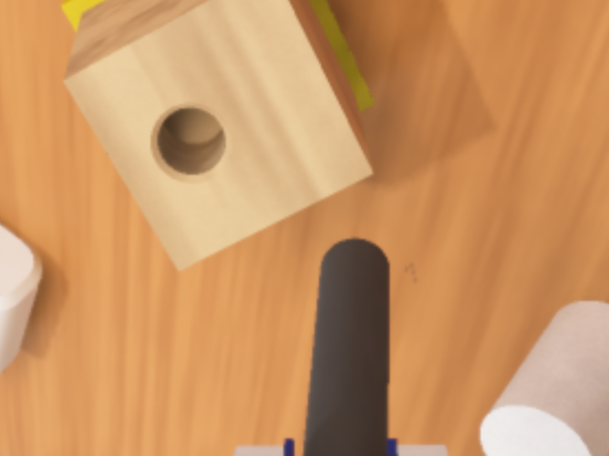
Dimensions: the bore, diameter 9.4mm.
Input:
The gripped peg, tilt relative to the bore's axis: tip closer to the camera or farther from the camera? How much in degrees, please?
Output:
1° closer
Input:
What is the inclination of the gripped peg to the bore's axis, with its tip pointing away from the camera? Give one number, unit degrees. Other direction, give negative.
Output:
-1
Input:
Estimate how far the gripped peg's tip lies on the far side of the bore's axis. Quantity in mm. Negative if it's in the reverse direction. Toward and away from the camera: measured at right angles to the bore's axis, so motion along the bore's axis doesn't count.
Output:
+0.9
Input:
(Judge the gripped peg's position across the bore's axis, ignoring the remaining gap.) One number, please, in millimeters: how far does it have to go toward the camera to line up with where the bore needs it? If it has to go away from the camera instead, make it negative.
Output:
+0.9 mm
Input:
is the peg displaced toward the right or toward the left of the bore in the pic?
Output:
toward the right
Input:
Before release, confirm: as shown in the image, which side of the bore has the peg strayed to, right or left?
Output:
Right
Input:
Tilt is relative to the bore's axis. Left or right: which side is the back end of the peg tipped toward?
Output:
Left
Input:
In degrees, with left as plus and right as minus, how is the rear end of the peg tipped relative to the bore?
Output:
+6°
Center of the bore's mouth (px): [191, 143]
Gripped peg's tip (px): [355, 270]
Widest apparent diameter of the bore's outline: 69 px
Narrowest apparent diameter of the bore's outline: 67 px
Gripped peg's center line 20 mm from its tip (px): [350, 358]
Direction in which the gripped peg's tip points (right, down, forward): [0.05, -0.63, 0.77]
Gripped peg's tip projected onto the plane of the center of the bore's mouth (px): [332, 142]
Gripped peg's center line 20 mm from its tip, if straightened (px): [369, 354]
